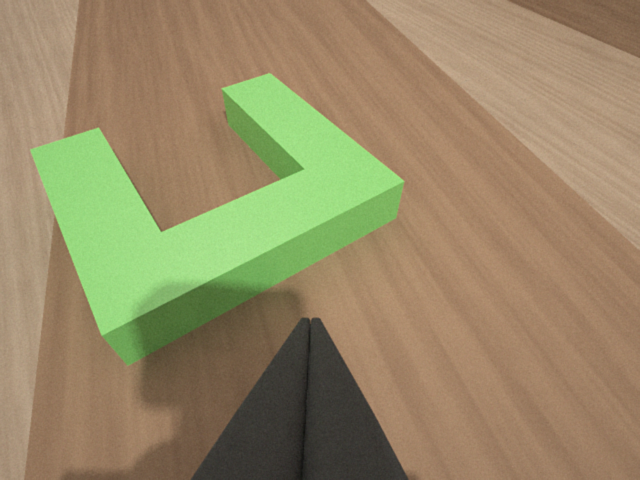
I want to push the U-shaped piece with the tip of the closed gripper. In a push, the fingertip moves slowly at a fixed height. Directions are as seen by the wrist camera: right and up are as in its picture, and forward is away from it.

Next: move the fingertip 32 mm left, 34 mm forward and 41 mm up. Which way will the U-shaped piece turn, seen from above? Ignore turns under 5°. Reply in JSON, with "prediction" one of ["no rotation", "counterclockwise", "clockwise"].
{"prediction": "no rotation"}

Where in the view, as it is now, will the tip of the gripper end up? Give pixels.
(230, 209)

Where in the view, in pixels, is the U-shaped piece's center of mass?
(224, 195)
